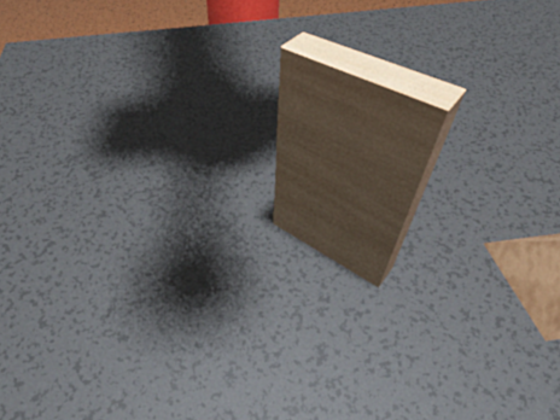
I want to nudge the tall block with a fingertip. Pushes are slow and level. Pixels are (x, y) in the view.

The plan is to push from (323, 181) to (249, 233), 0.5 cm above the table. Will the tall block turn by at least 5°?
Yes
